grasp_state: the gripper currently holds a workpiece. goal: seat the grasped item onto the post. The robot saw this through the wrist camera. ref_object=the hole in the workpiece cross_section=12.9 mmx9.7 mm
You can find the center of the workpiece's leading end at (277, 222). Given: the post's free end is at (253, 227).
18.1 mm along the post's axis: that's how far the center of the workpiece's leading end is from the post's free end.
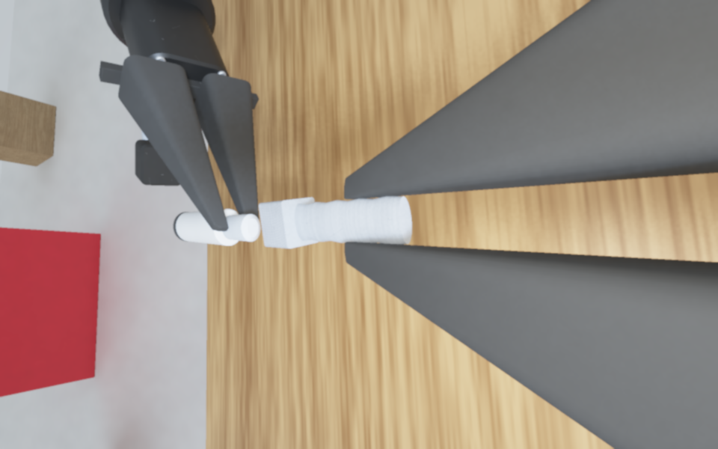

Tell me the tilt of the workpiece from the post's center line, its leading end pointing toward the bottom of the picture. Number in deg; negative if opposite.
0

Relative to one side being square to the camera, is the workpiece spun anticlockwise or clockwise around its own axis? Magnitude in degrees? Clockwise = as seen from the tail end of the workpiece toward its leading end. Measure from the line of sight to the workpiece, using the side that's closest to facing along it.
Anticlockwise, 7°

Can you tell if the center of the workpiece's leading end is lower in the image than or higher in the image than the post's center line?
Higher

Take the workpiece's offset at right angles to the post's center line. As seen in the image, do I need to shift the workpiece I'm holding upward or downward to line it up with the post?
downward

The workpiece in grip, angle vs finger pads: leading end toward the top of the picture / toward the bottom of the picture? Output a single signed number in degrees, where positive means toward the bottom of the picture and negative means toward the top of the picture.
0

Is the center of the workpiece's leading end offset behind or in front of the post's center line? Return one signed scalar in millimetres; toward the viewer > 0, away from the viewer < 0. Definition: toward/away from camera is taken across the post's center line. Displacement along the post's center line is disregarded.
-2

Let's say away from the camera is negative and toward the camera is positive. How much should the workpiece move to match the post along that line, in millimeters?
+2 mm

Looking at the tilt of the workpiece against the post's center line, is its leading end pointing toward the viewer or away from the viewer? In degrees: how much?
0°

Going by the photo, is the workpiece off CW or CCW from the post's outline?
It's off 8° CCW.

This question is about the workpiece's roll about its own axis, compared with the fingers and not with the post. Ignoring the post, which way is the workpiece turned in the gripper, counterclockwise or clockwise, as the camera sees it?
It's turned counterclockwise in the gripper.

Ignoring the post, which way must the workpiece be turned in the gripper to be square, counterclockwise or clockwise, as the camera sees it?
It must be turned clockwise in the gripper.

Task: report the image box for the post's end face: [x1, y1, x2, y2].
[247, 218, 258, 237]

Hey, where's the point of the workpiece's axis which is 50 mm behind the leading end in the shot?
(354, 221)

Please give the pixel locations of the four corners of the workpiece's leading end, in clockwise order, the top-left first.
(258, 203), (289, 199), (295, 240), (264, 247)

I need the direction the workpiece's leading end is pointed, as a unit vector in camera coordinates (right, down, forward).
[-0.67, -0.01, 0.74]

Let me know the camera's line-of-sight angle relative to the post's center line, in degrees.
26°

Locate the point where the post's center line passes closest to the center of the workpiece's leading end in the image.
(272, 228)

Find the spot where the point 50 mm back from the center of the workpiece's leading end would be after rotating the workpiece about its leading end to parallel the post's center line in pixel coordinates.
(353, 222)

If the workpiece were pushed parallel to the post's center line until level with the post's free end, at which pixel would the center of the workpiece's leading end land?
(257, 222)
